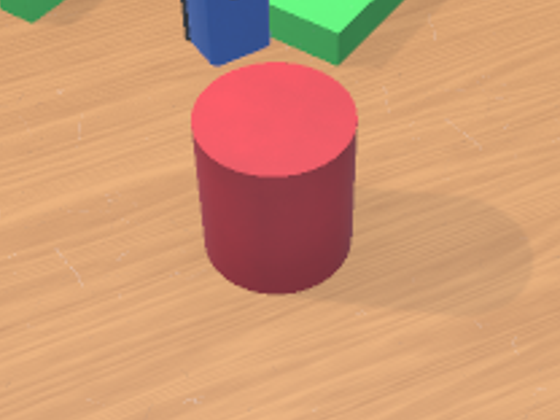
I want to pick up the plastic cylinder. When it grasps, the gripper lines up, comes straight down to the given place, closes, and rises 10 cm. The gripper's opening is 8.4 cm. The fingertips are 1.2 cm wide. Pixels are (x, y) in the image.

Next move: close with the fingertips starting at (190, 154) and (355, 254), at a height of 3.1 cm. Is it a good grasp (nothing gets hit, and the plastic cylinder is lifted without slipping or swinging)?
Yes
